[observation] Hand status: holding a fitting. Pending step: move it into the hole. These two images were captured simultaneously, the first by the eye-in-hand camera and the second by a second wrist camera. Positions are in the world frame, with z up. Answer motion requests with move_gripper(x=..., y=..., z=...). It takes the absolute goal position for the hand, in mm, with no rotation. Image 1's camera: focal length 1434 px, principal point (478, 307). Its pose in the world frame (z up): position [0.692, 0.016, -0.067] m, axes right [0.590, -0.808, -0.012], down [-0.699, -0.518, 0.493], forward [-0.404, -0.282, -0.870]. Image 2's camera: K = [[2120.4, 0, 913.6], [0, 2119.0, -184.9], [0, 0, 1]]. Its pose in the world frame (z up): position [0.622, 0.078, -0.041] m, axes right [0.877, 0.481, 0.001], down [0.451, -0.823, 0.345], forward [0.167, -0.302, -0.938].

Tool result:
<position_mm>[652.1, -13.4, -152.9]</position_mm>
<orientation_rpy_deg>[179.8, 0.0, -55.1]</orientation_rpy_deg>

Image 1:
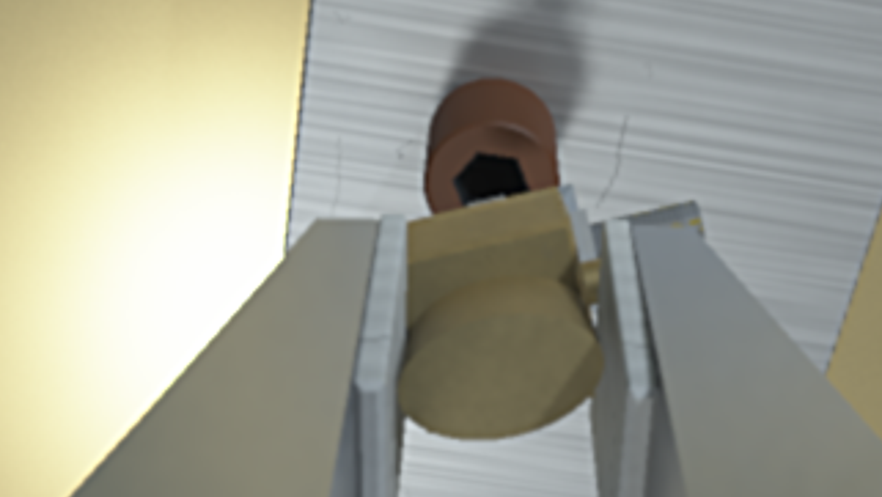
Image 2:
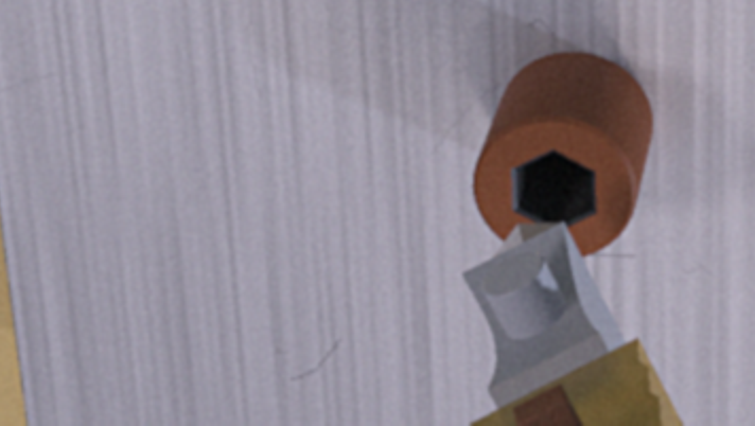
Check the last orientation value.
[179.8, 0.0, -55.1]

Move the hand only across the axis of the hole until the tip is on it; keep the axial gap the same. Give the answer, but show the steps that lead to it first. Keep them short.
Now at [652.1, -13.4, -152.9]
Move by [0.0, 0.1, 0.0]
x: 652.1 + 0.0 = 652.1
y: -13.4 + 0.1 = -13.3
z: -152.9 + 0.0 = -152.9
=> move_gripper(x=652.1, y=-13.3, z=-152.9)

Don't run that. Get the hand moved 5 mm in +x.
move_gripper(x=657.1, y=-13.4, z=-152.9)
